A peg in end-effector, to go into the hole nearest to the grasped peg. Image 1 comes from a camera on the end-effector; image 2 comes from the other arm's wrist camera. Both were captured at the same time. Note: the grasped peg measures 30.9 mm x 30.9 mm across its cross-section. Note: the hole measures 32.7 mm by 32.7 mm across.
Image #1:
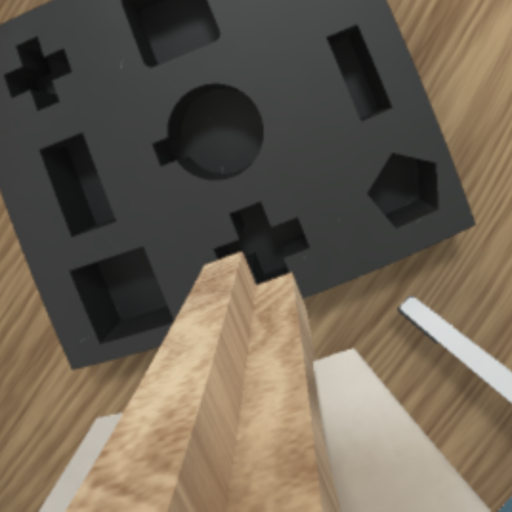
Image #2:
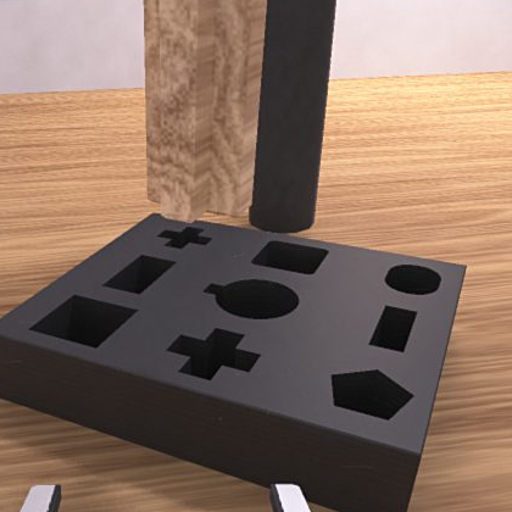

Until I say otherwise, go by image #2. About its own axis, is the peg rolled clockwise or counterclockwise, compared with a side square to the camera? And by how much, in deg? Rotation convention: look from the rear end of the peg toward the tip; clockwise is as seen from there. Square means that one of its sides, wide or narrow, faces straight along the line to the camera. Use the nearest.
clockwise, 24 deg
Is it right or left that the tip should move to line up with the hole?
right
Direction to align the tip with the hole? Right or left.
right
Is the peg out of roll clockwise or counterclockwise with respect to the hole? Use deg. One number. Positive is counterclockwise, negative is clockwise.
0
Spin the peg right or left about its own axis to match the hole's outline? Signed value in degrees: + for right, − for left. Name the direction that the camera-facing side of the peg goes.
0
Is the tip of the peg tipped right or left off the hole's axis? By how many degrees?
left, 1 deg
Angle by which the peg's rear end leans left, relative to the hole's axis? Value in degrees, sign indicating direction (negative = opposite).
-1
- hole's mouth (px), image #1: [261, 248]
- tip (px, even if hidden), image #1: [244, 309]
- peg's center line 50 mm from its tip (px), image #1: [231, 382]
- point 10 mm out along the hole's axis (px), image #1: [260, 254]
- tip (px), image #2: [198, 205]
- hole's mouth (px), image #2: [213, 352]
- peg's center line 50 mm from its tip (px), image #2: [203, 27]
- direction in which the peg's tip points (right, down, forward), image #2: [-0.01, 0.84, 0.54]
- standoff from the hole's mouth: 56 mm
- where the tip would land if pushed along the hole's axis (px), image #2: [198, 355]
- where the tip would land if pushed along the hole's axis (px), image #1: [254, 262]
